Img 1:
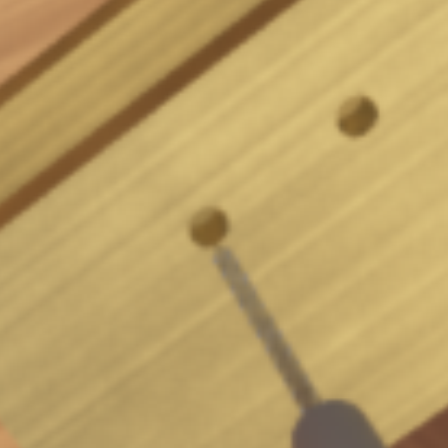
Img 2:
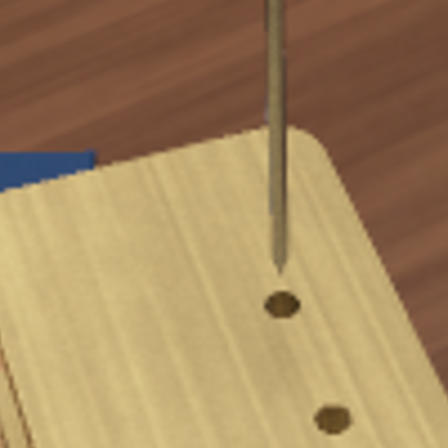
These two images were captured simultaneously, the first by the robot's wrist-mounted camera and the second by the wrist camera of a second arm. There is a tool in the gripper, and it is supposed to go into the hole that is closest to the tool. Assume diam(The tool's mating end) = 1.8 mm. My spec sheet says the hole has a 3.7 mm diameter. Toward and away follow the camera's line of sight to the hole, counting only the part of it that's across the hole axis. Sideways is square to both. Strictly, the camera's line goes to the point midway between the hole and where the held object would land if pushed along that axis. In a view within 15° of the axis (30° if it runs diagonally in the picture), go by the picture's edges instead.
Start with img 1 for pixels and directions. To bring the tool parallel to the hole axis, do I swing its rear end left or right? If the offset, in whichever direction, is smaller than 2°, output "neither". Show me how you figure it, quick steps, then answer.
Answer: Leading end at (217, 247)
30 mm back along its center line: (295, 378)
If it were straight, that would be at (294, 376)
The difference has a component of 0.2 px left
At about 13.3 px/mm, that's 0.2 / 13.3 = 0.0 mm
Its rear end leans asin(0.0 / 30) = 0° that way
Final answer: neither
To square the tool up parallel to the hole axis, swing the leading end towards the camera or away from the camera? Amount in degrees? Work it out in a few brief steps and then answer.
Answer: Leading end at (217, 247)
30 mm back along its center line: (295, 378)
If it were straight, that would be at (294, 376)
The difference has a component of 1.7 px away from the camera
At about 11.57 px/mm, that's 1.7 / 11.57 = 0.1 mm
Its rear end leans asin(0.1 / 30) = 0° that way
Final answer: 0°
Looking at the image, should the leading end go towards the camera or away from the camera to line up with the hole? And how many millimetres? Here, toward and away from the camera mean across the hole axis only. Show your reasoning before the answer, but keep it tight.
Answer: Img 1: leading end at (217, 247), hole at (208, 227)
Img 2: leading end at (280, 274), hole at (282, 305)
Let g be the gap along the axis, d the offset away from img 1's camera, and s the offset to the right in img 1
s ≈ -0.2 mm
In img 1 it looks 1.9 mm out along the axis: 0.38 g + 0.92 d = 1.9
In img 2 it looks 3.1 mm out along the axis: 0.65 g - 0.19 d - 0.74 s = 3.1
Solving: g = 4.6 mm, d = 0.2 mm
Final answer: 0.2 mm towards
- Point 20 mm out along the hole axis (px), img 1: (256, 307)
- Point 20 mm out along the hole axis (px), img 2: (280, 170)
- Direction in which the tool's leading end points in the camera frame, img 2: [0.00, 0.72, 0.69]
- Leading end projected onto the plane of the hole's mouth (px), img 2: (280, 303)
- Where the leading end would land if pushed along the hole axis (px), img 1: (207, 229)
